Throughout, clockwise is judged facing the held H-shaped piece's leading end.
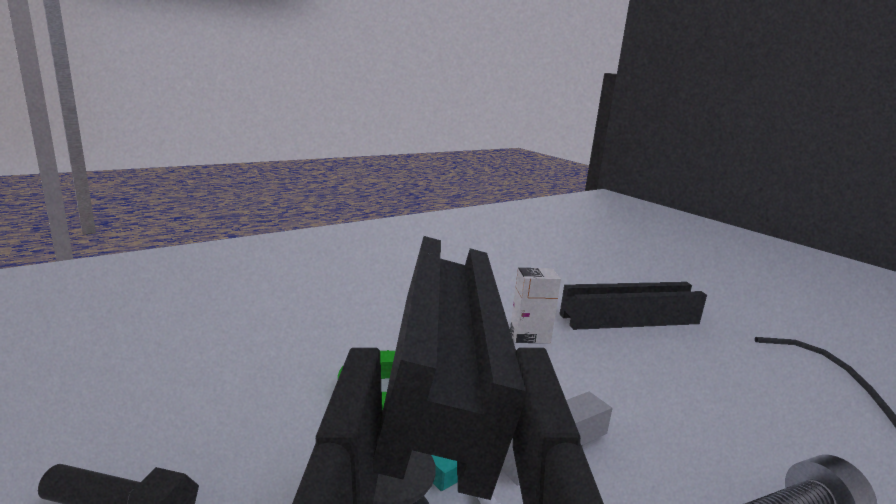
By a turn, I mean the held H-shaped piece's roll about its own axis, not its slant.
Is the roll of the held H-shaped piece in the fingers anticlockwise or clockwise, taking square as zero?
anticlockwise
